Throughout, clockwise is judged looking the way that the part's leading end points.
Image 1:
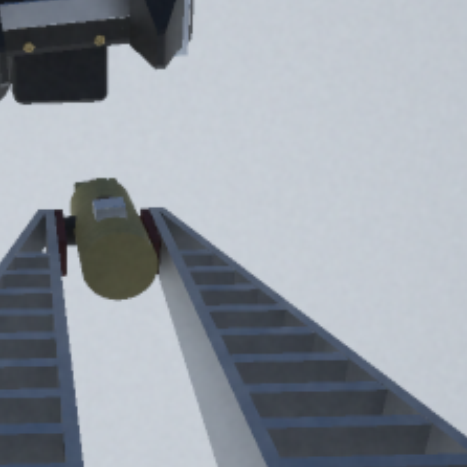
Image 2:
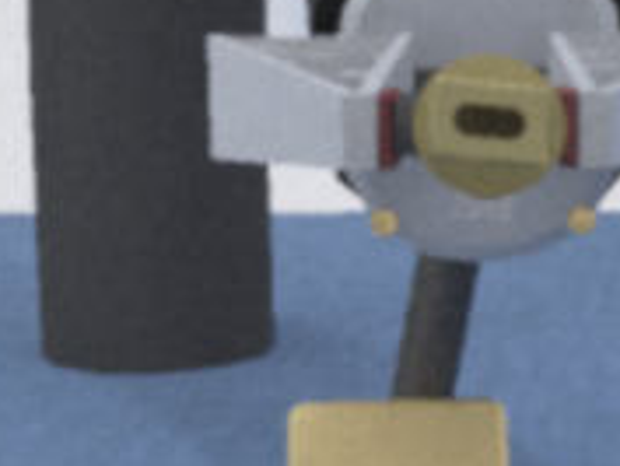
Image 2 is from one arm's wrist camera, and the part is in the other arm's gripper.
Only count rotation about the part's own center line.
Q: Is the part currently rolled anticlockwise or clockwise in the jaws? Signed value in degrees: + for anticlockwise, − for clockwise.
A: 6.2
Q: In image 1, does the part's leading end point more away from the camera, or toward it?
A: Away
